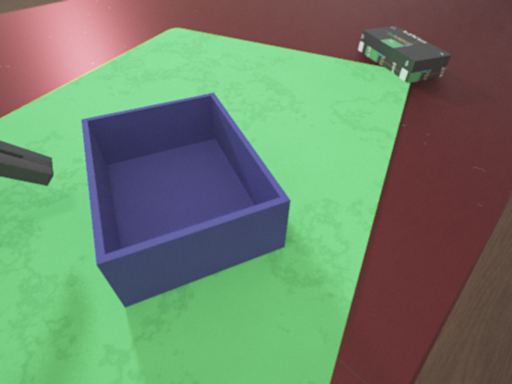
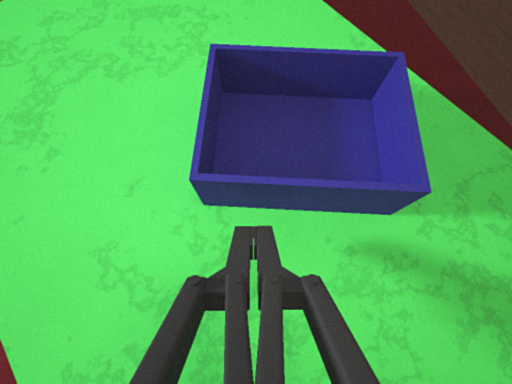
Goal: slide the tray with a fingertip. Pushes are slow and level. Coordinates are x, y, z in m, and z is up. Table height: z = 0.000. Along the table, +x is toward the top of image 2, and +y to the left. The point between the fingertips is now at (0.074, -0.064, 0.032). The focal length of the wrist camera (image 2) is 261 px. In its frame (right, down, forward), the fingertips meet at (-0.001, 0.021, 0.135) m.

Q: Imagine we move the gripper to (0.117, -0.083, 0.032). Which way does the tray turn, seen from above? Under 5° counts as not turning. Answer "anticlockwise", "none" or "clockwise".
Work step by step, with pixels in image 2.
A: The push goes from (253, 233) to (287, 160).
In image 2, it goes mostly up.
The center of mass is at (300, 135). Projected to the push's height, it's at (304, 121).
The push's line passes through the center of mass.
Pushing up, through the center of mass, slides it with almost no turn.
Answer: none
